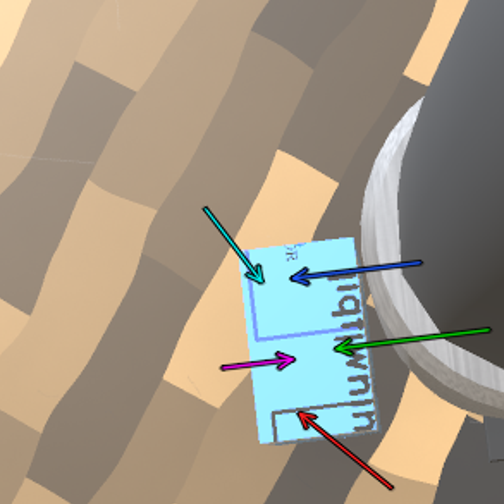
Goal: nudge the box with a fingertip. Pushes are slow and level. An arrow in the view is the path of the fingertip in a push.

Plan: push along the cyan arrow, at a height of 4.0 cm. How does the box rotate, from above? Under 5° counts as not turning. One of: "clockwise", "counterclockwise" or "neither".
neither

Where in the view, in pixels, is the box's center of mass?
[314, 347]

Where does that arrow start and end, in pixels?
From [205, 208] to [261, 281]
